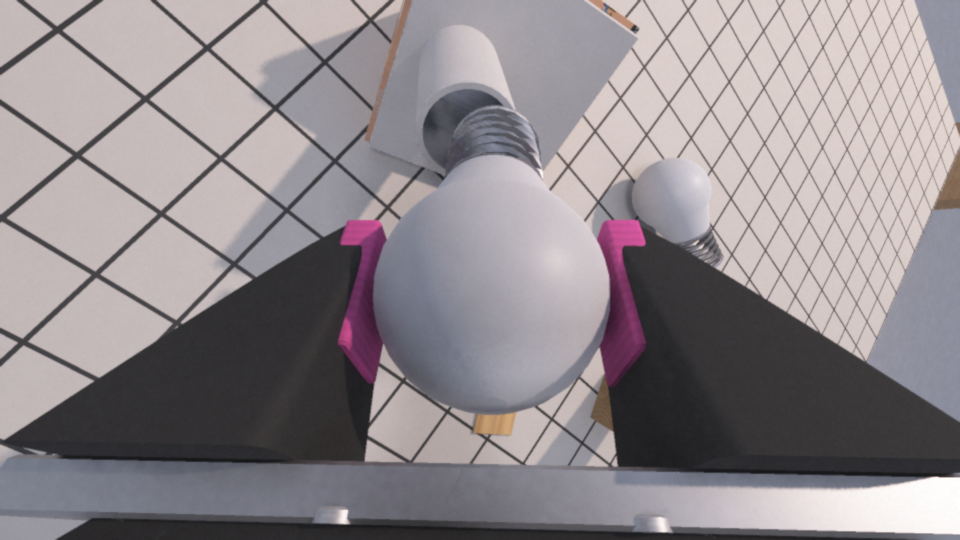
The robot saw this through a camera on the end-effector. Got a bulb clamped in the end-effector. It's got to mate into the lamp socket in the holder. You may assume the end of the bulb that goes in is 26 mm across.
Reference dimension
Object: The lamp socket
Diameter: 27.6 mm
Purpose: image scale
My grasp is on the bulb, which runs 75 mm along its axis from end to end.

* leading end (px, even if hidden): (494, 147)
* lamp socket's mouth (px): (467, 135)
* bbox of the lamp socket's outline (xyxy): [422, 89, 512, 174]
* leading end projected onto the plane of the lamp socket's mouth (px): (491, 133)
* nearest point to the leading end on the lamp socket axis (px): (469, 149)
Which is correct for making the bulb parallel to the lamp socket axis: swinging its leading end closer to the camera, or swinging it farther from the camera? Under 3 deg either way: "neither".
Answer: neither
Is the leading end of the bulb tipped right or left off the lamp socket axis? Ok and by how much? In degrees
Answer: right, 7.3 deg
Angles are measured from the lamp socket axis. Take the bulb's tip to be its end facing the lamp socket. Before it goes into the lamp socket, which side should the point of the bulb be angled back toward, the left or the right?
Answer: It should be angled back toward the left.
